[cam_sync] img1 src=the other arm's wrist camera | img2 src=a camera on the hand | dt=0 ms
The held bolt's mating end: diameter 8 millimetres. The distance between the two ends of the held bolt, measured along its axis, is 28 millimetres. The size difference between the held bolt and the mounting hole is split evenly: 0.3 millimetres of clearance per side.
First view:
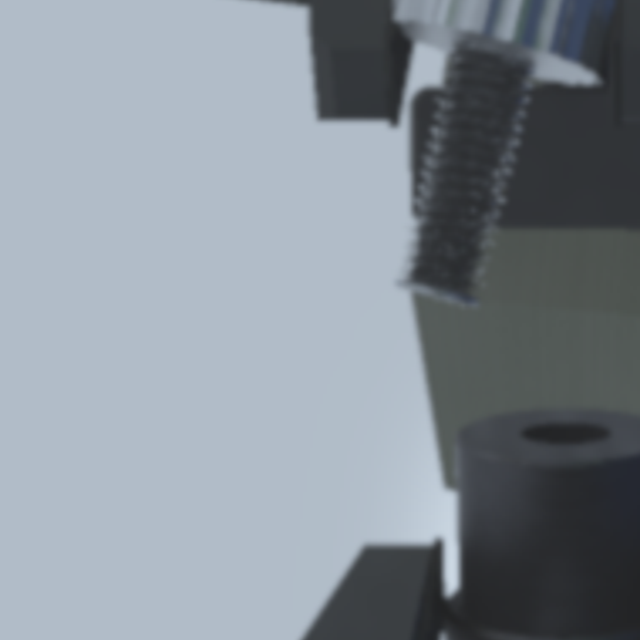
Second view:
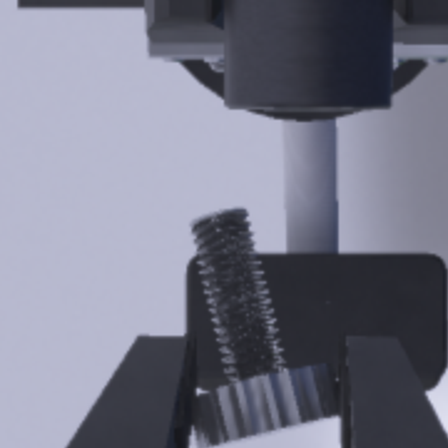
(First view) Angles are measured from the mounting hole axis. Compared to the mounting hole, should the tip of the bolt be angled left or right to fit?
Right.

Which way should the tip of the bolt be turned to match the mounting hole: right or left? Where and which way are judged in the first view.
Right

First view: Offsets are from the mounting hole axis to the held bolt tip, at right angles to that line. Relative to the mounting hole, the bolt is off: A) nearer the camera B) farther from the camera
A

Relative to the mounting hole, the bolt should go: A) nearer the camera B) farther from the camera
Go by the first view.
B

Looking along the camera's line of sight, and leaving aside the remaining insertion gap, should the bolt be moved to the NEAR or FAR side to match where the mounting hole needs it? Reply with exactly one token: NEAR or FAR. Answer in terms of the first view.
FAR

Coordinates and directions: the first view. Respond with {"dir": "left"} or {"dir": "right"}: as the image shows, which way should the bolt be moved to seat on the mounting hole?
{"dir": "right"}

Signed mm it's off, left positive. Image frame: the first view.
11.5 mm

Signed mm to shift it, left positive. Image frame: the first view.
-11.5 mm

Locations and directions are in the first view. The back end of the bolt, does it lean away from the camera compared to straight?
Yes

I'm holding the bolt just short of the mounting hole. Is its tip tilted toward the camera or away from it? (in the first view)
Toward the camera.

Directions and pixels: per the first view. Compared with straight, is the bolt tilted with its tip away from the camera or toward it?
It's tilted with its tip toward the camera.
